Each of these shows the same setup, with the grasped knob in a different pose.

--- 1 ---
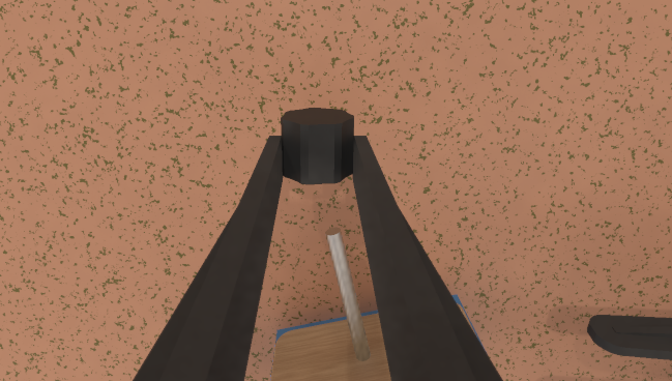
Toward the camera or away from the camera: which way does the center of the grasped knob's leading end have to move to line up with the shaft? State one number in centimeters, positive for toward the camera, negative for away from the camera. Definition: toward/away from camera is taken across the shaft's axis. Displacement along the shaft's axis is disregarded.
-0.50
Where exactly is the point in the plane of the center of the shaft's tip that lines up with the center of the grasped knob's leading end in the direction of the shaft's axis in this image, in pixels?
(333, 237)
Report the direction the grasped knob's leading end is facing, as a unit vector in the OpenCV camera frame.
[0.00, 0.96, 0.28]

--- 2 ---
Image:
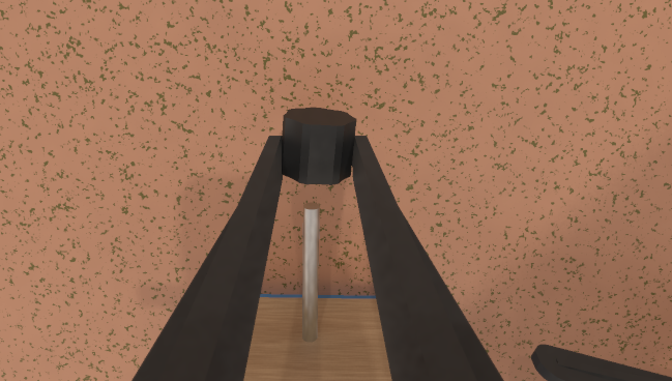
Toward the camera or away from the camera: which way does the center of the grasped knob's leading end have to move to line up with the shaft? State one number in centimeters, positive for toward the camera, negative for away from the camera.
-0.03
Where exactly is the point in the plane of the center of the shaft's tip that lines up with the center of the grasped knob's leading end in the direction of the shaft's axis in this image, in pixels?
(314, 206)
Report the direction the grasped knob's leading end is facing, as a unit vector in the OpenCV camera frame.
[-0.08, 0.96, 0.28]

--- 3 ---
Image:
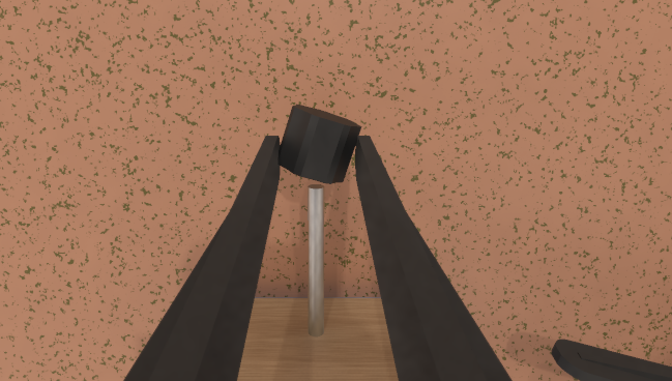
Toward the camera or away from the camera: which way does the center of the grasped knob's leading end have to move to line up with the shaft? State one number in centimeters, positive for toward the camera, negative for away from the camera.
-0.18
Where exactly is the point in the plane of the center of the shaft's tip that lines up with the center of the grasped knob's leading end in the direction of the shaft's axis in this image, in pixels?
(309, 187)
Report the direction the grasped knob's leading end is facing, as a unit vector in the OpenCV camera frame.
[-0.30, 0.94, 0.14]

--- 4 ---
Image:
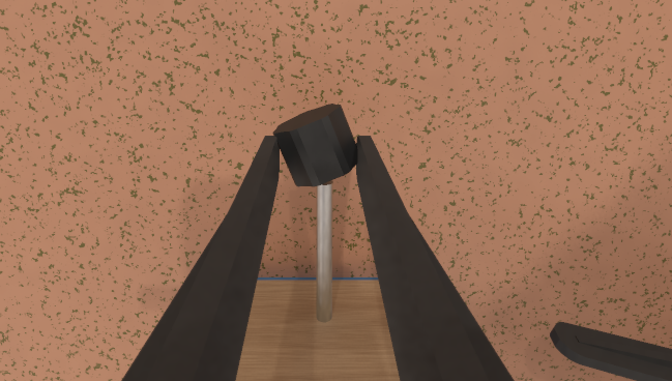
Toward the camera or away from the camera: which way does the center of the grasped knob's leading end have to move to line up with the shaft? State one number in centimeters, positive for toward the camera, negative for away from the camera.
-0.03
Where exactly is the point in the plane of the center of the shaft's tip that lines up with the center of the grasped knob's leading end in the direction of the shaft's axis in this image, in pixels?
(328, 182)
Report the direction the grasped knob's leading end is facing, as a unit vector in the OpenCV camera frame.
[0.37, 0.90, 0.22]
